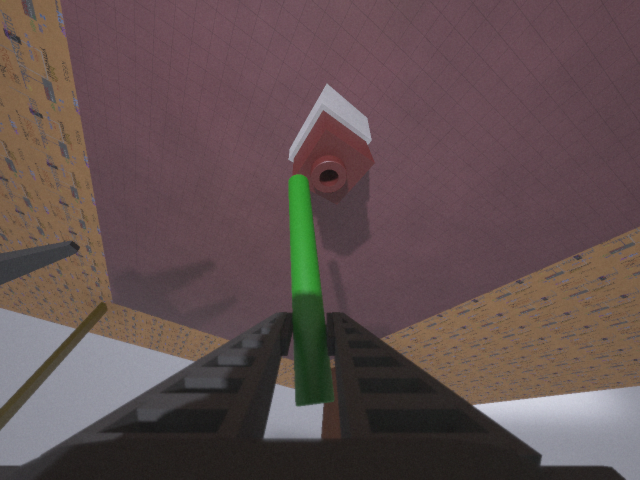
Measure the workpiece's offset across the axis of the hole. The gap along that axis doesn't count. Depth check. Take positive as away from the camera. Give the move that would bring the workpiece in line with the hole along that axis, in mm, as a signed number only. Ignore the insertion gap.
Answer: +5.2
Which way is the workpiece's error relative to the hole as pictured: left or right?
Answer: Left
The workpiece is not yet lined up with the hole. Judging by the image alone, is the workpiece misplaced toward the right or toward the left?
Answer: Toward the left
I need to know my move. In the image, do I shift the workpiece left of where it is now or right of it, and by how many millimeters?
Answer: Right of it, 19.0 mm
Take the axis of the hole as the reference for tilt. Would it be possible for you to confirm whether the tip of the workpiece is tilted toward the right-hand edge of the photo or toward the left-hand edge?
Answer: It is tilted toward the left-hand edge.
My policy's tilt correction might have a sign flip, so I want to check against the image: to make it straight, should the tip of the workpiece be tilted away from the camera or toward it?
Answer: The tip should be tilted away from the camera.
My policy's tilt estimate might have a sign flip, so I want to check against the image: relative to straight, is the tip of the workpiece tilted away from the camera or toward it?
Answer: The tip is tilted toward the camera.
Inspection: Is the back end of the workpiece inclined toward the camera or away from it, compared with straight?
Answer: The back end is inclined 5° away from the camera.
